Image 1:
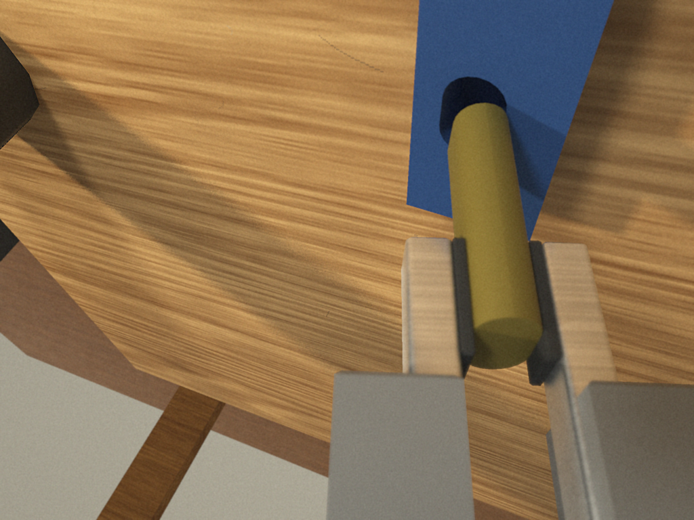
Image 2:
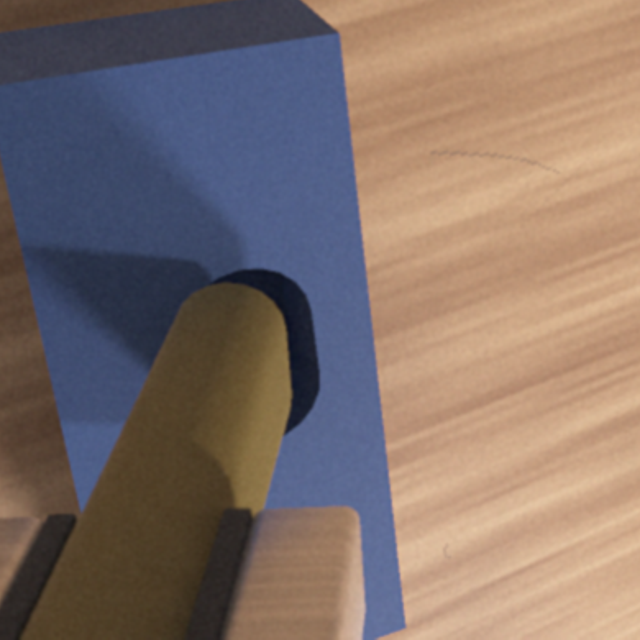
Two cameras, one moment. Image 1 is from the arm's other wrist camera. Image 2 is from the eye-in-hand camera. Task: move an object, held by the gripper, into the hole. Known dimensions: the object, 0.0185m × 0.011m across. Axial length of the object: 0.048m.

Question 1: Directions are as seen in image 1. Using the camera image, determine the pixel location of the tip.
(476, 137)
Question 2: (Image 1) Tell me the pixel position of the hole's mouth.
(471, 118)
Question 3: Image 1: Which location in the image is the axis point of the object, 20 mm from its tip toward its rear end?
(485, 211)
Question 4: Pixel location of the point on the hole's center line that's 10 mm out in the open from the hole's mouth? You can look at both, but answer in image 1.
(457, 150)
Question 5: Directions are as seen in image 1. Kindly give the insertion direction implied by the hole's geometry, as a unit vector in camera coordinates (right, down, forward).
[0.40, -0.76, 0.51]
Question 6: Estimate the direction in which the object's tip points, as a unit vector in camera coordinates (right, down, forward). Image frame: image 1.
[0.04, -0.82, 0.57]
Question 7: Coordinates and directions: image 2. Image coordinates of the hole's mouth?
(253, 359)
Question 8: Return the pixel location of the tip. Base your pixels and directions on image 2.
(234, 363)
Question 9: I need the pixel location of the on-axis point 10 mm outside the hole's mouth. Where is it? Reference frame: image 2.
(273, 406)
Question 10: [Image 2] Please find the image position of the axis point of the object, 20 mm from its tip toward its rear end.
(189, 485)
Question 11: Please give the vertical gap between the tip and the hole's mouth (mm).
3.1
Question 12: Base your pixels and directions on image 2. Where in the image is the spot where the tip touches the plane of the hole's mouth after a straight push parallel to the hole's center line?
(228, 349)
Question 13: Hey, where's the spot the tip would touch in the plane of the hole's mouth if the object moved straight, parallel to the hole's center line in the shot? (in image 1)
(480, 127)
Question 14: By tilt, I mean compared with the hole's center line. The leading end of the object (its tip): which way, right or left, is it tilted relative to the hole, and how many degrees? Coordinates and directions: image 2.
Right, 20.9°
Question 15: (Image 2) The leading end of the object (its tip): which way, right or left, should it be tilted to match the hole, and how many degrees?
Left, 20.9°
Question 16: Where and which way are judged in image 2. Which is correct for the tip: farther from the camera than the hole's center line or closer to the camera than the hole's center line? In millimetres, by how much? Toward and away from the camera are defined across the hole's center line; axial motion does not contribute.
2.3 mm closer
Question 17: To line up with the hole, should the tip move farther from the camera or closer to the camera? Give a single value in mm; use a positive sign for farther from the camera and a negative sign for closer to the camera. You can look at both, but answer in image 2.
2.3
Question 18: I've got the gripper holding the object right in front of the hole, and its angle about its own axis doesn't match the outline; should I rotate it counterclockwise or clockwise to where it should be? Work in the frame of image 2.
Rotate it 2.8° counterclockwise.
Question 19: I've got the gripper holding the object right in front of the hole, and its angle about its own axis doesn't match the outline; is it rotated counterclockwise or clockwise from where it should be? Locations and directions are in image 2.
It's rotated 2.8° clockwise from where it should be.
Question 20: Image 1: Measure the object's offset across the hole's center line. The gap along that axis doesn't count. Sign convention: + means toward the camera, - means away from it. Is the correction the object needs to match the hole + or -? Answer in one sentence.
The correction is +.
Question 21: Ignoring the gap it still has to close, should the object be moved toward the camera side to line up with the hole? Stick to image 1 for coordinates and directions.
Yes
